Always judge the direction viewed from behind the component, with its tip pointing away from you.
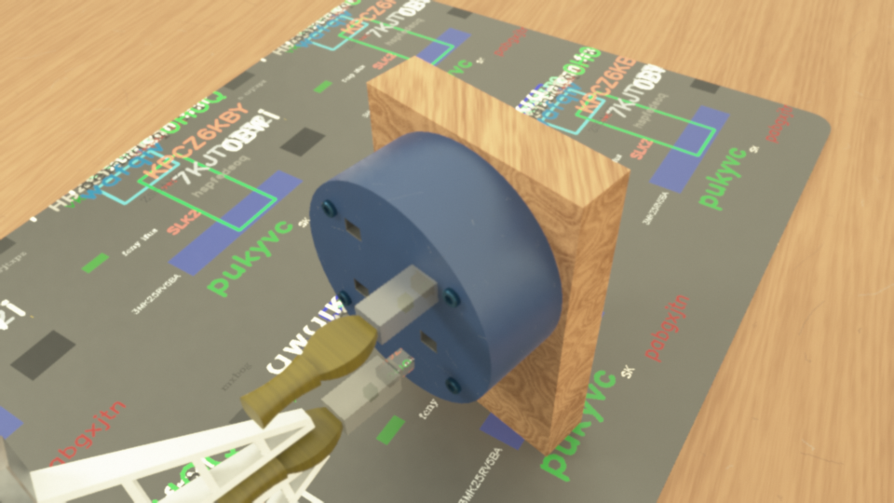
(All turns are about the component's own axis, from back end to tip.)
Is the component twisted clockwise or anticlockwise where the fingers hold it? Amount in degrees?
clockwise, 22°

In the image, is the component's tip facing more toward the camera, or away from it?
away

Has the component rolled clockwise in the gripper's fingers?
yes
